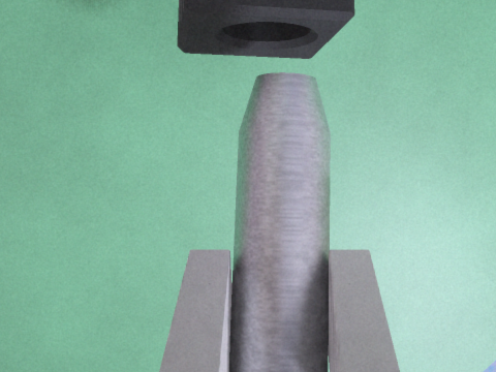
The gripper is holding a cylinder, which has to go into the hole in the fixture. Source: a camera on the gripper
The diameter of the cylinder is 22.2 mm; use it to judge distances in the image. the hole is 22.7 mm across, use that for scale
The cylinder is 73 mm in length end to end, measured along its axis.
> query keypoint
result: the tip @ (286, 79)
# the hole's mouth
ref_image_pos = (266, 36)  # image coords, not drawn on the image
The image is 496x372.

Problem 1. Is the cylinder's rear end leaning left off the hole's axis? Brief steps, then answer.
Tip at (286, 79)
50 mm back along its center line: (280, 293)
If it were straight, that would be at (286, 293)
The difference has a component of 6.2 px left
At about 4.38 px/mm, that's 6.2 / 4.38 = 1.4 mm
Its rear end leans asin(1.4 / 50) = 2° that way, so its tip points right
So: yes
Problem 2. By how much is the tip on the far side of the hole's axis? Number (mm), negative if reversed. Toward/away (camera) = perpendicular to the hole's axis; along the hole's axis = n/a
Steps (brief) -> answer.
Tip at (286, 79), hole at (266, 36)
Gap along the axis ≈ 11.7 mm
Pushed straight in, it lands at (286, 33)
Its miss has a component of 3.4 px to the near side
Scale that way ≈ 1.07 px/mm
Offset = 3.4 / 1.07 = 3.2 mm
So: -3.2
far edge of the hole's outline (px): (267, 47)
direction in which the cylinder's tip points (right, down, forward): [0.03, -0.97, 0.23]
